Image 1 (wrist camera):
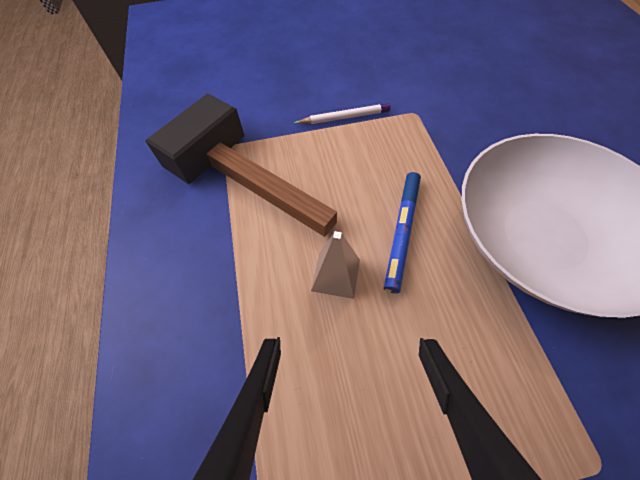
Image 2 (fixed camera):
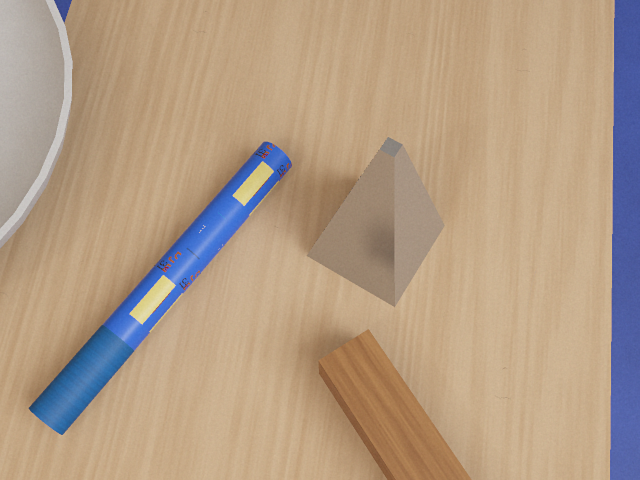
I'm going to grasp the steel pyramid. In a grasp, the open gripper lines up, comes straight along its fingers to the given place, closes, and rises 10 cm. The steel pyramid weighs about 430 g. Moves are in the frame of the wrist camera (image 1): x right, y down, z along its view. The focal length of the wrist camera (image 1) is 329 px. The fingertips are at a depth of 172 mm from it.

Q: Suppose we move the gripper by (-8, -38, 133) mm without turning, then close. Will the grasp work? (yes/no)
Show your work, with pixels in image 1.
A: Open fingertips: (289, 259) and (367, 258)
Their height above the table: 28 mm
Way in: clear.
The fingers overlap it by 27 mm from their tips.
Width at the pads: 31 mm
Once gripped, the pads press on it about 15° from head-on.
Weight: about 430 g
Center of mass: (336, 265)
The pads can hold that.
Answer: yes
